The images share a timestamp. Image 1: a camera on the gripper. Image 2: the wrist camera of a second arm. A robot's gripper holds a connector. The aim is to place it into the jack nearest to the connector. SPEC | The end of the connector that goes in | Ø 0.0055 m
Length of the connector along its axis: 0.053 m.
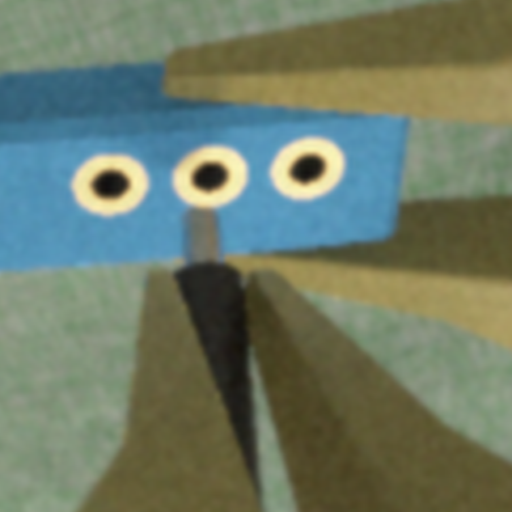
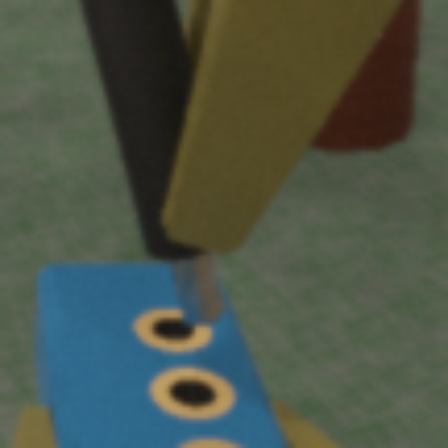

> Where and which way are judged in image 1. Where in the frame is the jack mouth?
(210, 176)
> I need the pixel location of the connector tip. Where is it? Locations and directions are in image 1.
(199, 212)
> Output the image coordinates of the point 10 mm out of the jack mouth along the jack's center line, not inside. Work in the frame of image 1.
(220, 220)
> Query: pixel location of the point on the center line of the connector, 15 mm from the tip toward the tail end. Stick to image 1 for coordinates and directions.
(207, 307)
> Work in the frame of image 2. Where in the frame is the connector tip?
(204, 318)
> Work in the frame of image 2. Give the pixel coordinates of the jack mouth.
(192, 393)
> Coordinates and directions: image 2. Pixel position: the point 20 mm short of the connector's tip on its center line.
(170, 169)
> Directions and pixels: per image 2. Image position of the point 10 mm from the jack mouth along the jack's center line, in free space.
(201, 324)
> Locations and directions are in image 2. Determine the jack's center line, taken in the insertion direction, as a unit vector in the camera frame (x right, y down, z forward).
[-0.01, 0.88, 0.48]
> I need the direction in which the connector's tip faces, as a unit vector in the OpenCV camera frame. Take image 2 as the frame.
[0.29, 0.86, 0.42]
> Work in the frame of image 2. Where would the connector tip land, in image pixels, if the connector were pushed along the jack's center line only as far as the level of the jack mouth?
(196, 380)
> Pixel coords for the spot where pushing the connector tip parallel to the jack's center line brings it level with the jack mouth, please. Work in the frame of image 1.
(191, 173)
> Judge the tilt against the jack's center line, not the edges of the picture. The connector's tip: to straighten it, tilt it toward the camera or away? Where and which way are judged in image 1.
Away, by 16.5°.
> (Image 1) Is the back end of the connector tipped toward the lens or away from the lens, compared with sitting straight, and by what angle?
Away from the lens, 16.5°
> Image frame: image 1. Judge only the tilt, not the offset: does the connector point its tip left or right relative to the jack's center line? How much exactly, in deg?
5.9 deg right
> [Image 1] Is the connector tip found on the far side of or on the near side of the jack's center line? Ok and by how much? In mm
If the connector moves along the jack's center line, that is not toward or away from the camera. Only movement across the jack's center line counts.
1 mm to the near side
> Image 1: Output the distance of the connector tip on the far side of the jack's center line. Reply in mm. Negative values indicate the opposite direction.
-1
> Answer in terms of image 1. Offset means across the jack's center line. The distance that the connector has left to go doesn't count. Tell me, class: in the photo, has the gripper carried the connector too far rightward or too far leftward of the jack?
It has carried it too far leftward.
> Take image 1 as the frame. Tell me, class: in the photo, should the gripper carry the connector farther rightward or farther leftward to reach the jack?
It should carry it farther rightward.
